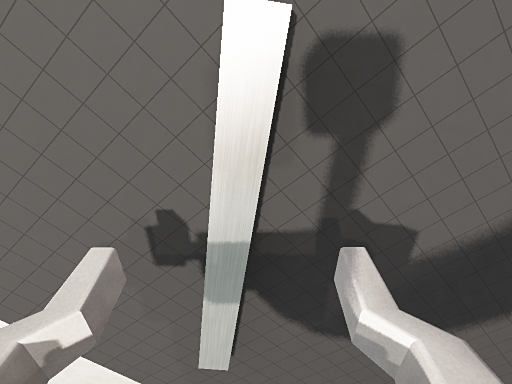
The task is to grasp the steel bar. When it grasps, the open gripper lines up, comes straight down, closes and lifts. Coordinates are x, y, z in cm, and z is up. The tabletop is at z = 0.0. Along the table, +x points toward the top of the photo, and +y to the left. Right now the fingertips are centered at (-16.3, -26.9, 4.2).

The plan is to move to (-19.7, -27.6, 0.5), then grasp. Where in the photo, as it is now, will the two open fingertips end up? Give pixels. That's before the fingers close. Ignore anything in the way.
(174, 259) and (323, 258)

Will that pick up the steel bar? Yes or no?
Yes

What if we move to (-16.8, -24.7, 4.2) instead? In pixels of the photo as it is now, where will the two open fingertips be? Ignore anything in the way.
(68, 275) and (278, 275)

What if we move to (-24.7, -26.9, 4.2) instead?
(160, 376) and (313, 376)

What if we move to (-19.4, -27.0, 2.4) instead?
(154, 281) and (320, 281)

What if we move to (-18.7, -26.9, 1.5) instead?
(154, 259) and (316, 258)

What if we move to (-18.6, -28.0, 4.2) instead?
(159, 303) and (353, 303)

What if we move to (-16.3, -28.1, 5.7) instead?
(141, 298) and (383, 297)
